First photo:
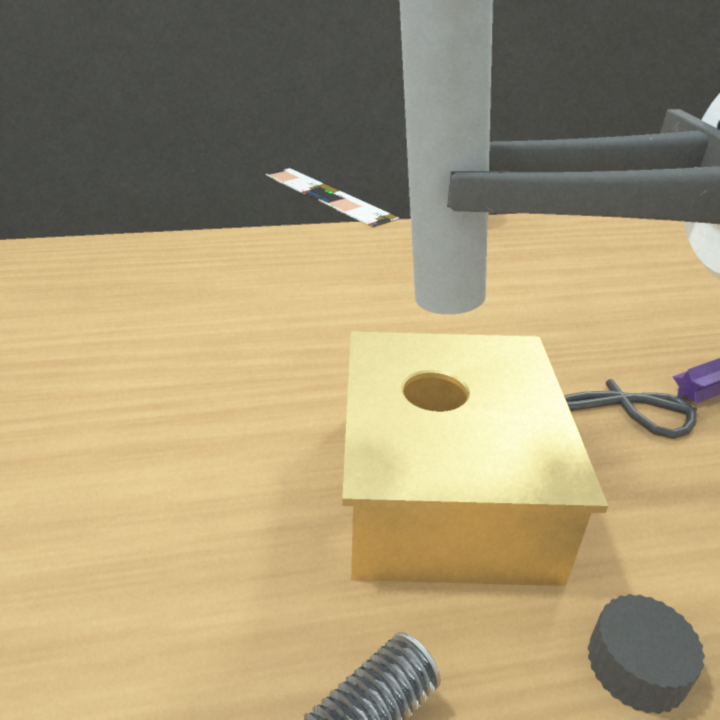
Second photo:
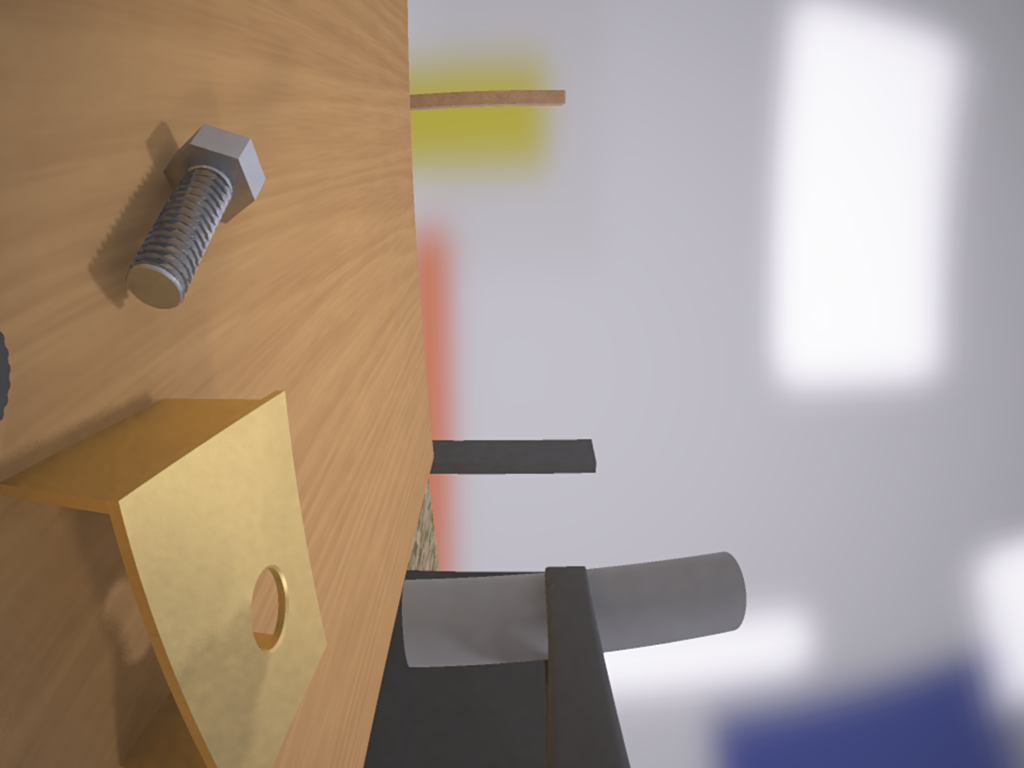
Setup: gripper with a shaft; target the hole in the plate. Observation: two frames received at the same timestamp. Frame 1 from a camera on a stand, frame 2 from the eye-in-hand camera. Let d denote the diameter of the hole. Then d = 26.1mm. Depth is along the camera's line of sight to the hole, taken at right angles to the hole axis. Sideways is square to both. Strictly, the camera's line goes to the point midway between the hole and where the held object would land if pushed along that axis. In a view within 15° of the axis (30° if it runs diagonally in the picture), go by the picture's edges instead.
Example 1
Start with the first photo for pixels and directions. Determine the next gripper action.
Tilt the shaft's rear end 6.7 deg to the right, pivoting on its tip. Move the shaft 1.3 mm to the left. Then guide it straight in.
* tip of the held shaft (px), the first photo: (450, 296)
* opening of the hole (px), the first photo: (435, 389)
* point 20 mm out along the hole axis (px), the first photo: (440, 348)
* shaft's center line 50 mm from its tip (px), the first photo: (448, 159)
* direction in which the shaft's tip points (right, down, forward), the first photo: [0.10, 0.82, 0.57]
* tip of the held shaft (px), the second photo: (407, 623)
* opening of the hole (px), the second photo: (271, 609)
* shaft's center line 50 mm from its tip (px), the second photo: (581, 612)
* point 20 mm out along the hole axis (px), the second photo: (332, 615)
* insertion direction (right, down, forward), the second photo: [-1.00, 0.01, 0.01]
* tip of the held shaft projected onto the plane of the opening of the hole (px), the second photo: (269, 611)
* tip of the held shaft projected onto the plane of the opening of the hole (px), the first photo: (438, 390)
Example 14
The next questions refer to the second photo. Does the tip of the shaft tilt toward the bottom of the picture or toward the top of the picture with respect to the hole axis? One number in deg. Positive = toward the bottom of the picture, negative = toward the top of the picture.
4.3
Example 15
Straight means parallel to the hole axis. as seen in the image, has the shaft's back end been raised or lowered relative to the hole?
it's been raised.
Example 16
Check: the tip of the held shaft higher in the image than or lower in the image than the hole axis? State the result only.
lower
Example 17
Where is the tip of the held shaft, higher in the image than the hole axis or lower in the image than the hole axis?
lower
